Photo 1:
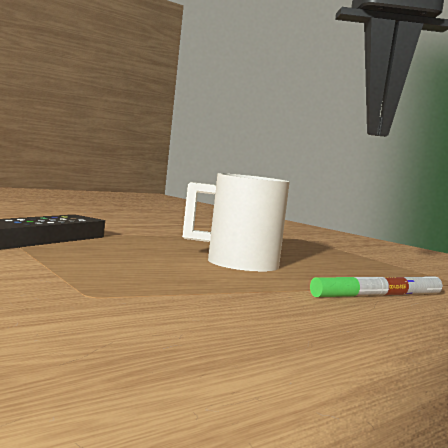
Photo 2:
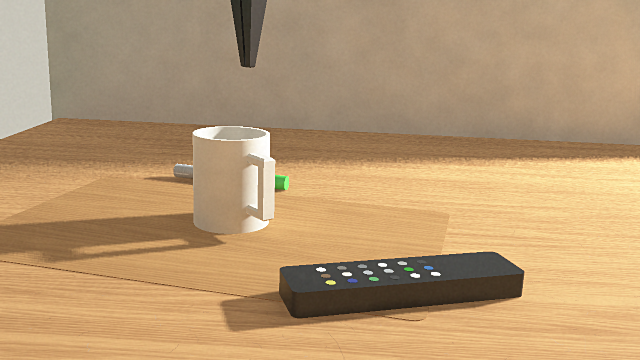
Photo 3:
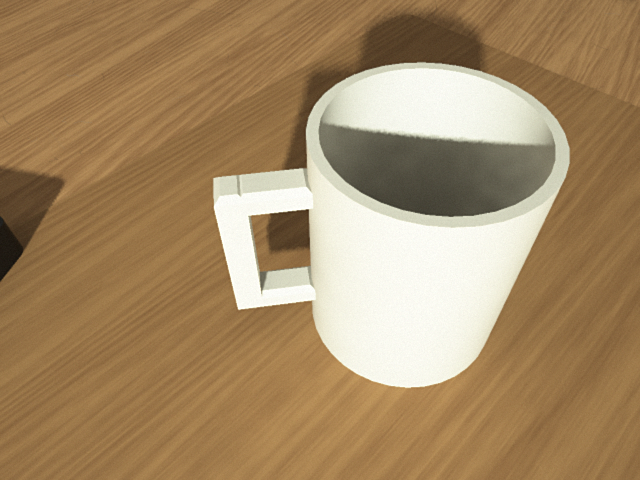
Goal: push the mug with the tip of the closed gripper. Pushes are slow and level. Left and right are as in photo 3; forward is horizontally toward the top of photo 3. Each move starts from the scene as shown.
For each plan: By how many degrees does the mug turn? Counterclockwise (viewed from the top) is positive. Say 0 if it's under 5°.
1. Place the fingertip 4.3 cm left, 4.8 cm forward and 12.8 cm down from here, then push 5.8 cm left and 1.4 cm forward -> 0
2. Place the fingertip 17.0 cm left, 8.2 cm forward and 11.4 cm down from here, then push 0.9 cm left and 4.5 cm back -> 30
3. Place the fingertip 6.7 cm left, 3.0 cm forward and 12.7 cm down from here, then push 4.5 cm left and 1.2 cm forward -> -34
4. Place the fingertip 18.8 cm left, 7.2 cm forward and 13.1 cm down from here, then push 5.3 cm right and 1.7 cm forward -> -18
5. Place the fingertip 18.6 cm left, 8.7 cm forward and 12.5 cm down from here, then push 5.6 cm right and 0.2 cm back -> -26
